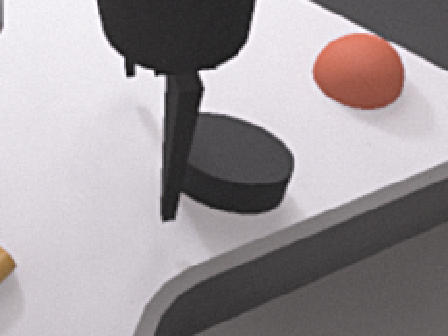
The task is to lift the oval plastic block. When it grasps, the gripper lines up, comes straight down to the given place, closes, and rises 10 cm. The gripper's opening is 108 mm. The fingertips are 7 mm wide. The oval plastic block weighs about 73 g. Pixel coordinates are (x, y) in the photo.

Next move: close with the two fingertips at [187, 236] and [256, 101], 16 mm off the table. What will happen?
It's held firmly, and lifts cleanly.
